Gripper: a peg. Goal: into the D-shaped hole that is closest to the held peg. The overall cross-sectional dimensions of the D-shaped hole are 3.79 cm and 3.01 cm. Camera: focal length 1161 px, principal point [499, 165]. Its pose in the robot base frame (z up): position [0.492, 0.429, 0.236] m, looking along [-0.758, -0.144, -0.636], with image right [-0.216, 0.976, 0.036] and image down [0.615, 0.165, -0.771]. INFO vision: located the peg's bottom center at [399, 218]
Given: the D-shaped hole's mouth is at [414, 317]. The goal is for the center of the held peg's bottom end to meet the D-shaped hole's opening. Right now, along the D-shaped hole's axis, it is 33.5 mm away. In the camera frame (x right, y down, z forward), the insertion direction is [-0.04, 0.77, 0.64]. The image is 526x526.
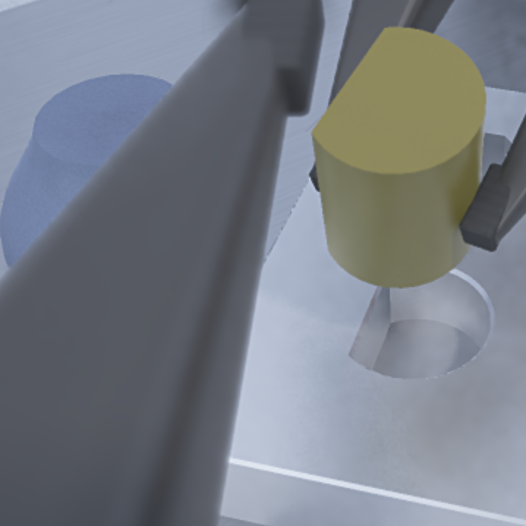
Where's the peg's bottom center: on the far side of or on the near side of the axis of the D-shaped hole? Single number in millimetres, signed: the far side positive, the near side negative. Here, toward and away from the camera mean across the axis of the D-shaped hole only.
-0.3

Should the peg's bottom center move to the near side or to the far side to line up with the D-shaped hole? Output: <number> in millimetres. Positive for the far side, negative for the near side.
+0.3

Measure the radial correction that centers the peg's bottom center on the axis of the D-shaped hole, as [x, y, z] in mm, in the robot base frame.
[-1.2, 3.0, 0.0]

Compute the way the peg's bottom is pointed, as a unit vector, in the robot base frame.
[-0.28, -0.08, -0.96]

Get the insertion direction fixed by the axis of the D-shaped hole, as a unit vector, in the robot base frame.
[0.00, 0.00, -1.00]

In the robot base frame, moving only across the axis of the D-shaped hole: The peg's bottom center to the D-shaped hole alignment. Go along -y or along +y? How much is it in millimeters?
3.0 mm +y

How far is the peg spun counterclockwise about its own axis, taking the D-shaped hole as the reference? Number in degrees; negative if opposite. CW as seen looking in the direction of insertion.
-12.4

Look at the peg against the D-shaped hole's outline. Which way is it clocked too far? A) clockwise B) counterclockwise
A

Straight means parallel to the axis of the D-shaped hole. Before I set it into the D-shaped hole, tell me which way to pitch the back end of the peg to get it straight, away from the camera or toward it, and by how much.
Away from the camera by 16.9°

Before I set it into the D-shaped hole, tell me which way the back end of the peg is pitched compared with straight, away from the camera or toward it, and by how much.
Toward the camera by 16.9°

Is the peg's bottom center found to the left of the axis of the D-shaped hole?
yes
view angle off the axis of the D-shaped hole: 43.0°
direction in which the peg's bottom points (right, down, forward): [-0.05, 0.55, 0.83]
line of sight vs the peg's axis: 31.0°
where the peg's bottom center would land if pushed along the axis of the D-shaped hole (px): [401, 318]
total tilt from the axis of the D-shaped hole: 16.9°
